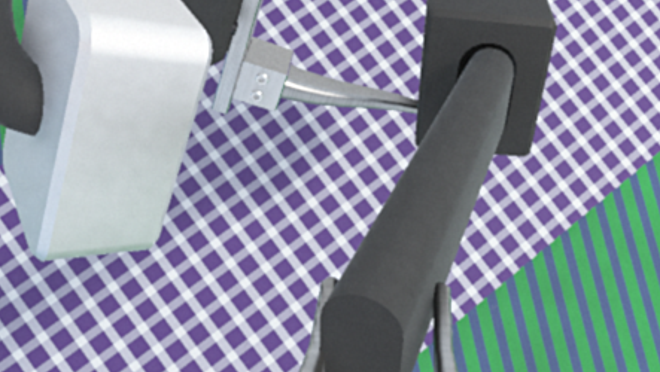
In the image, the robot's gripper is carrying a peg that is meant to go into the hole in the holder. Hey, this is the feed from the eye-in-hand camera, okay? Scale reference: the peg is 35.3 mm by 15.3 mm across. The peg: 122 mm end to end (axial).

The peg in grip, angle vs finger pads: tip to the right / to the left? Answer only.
Right
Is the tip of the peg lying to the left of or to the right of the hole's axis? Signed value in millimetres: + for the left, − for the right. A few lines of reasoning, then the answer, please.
Tip at [486, 96], hole at [483, 94]
Gap along the axis ≈ 4.6 mm
Pushed straight in, it lands at [486, 90]
Its miss has a component of 3.3 px to the right
Scale that way ≈ 2.86 px/mm
Offset = 3.3 / 2.86 = 1.2 mm
Final answer: -1.2
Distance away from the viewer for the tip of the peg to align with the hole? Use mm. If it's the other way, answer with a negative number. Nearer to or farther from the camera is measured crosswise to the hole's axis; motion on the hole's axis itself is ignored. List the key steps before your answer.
Tip at [486, 96], hole at [483, 94]
Gap along the axis ≈ 4.6 mm
Pushed straight in, it lands at [486, 90]
Its miss has a component of 4.5 px toward the viewer
Scale that way ≈ 2.48 px/mm
Offset = 4.5 / 2.48 = 1.8 mm
Final answer: 1.8
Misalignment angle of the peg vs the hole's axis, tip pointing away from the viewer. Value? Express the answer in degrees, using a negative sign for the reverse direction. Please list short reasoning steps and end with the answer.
Tip at [486, 96]
50 mm back along its center line: [452, 169]
If it were straight, that would be at [495, 187]
The difference has a component of 17.7 px toward the viewer
At about 2.87 px/mm, that's 17.7 / 2.87 = 6.2 mm
Its rear end leans asin(6.2 / 50) = 7° that way, so its tip points away from the viewer
Final answer: 7
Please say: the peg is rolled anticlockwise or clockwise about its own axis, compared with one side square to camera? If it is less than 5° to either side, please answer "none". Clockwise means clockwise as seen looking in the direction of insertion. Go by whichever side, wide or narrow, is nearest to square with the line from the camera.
Anticlockwise
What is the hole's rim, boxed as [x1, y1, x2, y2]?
[451, 43, 516, 141]
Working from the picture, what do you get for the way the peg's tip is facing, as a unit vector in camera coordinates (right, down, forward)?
[0.24, -0.45, 0.86]
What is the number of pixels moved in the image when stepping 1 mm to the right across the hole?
2.9
